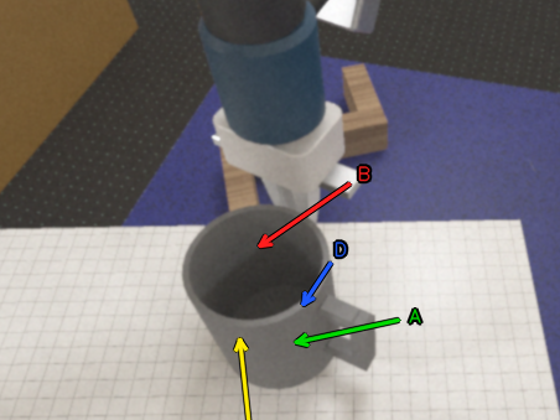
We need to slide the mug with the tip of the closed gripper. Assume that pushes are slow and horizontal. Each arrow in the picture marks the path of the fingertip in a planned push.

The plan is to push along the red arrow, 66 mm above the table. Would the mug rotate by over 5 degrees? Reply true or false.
true
